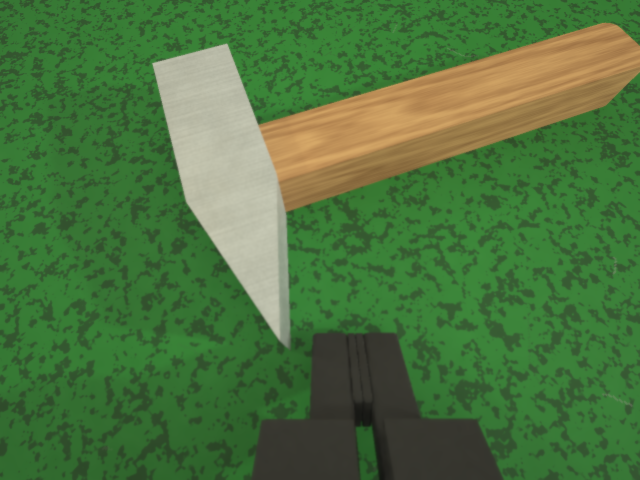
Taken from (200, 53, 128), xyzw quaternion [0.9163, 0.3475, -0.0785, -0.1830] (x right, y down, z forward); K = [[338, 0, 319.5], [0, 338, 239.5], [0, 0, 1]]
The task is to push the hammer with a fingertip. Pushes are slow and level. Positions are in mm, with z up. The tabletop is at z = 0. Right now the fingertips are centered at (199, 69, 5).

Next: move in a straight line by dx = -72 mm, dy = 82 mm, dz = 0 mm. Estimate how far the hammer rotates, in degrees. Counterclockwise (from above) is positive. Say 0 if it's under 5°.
28
